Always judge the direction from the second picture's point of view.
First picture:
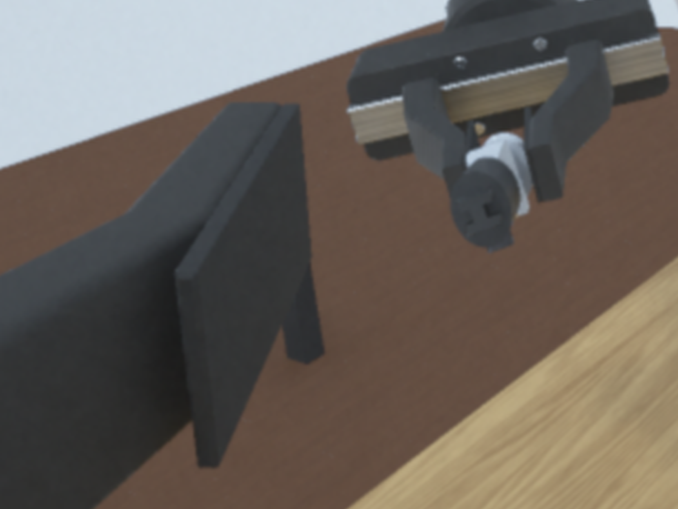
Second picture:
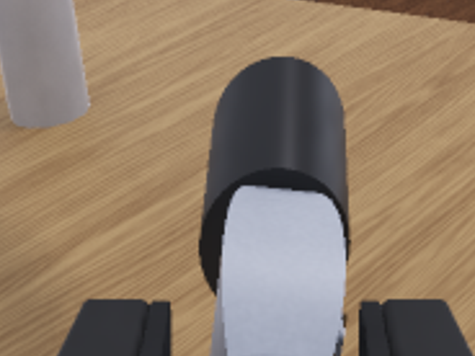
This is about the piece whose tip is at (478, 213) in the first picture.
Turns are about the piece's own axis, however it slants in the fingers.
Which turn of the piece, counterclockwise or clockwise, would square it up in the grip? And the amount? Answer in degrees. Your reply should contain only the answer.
Counterclockwise, 6°
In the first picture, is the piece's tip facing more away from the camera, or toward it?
Toward
